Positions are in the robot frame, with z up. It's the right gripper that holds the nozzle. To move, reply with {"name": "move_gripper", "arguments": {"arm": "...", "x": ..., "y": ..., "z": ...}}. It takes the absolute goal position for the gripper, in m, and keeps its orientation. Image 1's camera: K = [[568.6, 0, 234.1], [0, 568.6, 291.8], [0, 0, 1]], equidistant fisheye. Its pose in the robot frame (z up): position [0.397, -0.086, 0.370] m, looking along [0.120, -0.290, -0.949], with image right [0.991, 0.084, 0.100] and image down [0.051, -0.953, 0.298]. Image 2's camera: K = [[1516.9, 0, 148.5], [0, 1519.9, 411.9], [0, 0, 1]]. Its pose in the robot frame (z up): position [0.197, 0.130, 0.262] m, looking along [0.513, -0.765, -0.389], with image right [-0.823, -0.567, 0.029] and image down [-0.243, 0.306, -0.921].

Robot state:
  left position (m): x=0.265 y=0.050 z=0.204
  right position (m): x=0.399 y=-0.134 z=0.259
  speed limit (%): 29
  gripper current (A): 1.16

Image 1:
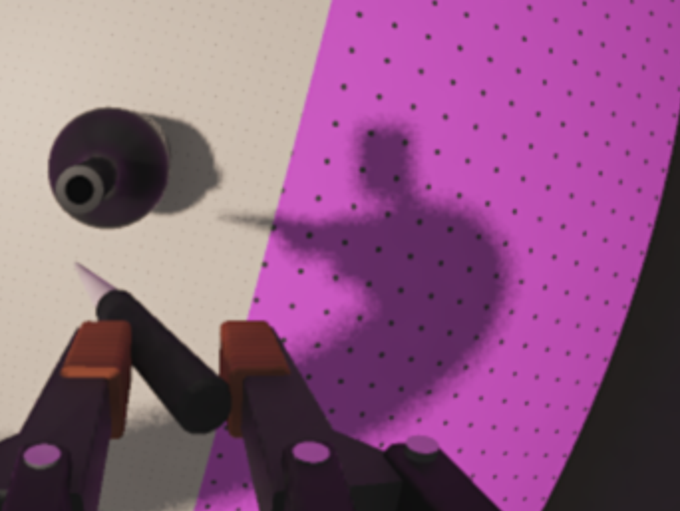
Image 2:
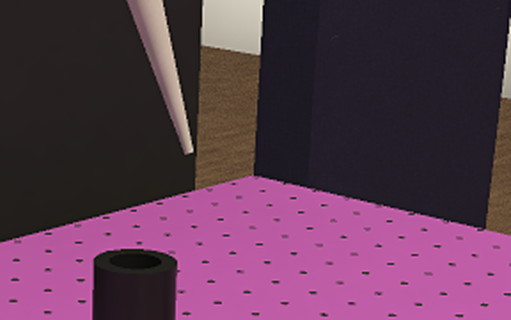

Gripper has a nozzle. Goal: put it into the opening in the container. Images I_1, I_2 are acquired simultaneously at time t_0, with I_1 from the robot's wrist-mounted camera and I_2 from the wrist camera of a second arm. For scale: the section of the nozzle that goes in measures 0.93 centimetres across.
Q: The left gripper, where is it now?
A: x=0.265 y=0.050 z=0.204
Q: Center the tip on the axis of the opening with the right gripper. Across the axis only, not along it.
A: {"name": "move_gripper", "arguments": {"arm": "right", "x": 0.397, "y": -0.112, "z": 0.259}}
